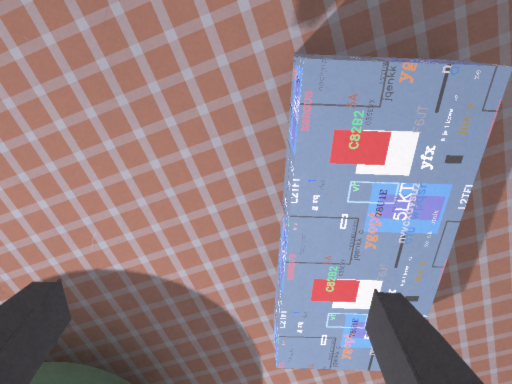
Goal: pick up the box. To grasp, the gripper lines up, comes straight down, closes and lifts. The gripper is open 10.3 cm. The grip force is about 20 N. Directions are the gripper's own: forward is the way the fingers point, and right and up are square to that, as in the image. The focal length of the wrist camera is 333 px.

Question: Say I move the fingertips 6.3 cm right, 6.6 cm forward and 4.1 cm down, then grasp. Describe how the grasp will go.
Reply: It's held firmly, and lifts cleanly.

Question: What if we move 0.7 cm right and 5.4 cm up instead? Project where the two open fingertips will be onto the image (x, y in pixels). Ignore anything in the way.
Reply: (54, 147) and (430, 160)

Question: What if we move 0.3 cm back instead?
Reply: (61, 306) and (372, 315)

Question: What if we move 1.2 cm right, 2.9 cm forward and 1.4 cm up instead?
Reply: (125, 221) and (382, 230)

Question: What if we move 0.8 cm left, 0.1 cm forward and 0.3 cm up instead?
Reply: (41, 290) and (345, 299)

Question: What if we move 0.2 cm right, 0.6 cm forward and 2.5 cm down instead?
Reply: (93, 339) and (359, 347)

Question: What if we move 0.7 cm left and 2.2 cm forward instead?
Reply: (77, 258) and (334, 266)

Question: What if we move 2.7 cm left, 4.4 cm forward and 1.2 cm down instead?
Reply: (61, 250) and (279, 257)

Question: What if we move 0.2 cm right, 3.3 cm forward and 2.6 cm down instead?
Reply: (119, 292) and (342, 299)
